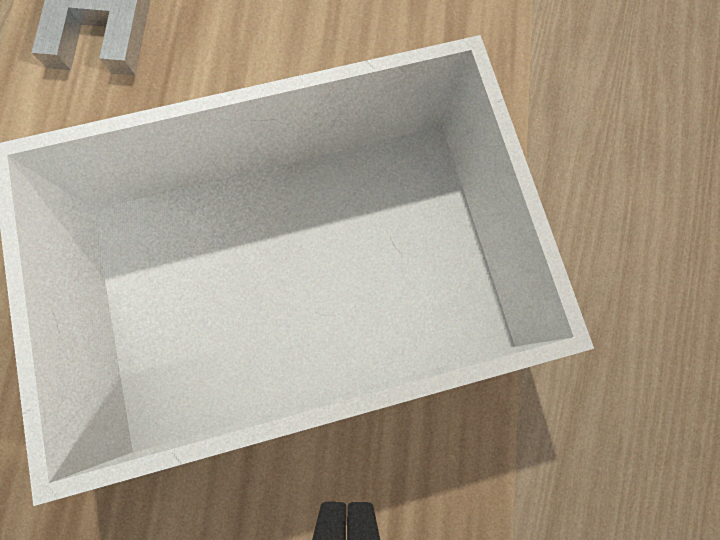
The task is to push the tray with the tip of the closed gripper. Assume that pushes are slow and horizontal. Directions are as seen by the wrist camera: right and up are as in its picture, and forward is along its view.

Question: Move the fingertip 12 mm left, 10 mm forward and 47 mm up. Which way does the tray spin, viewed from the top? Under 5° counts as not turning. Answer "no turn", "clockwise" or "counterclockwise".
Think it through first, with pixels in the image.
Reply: The push goes from [346, 521] to [302, 323].
In the image, it goes mostly up.
The center of mass is at [295, 267]. Projected to the push's height, it's at [286, 250].
The push's line passes through the center of mass.
Pushing up, through the center of mass, slides it with almost no turn.
Answer: no turn

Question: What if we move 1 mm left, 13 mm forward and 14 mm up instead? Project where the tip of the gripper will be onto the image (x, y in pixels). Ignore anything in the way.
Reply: [342, 444]

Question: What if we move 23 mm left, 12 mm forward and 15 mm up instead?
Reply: [262, 444]
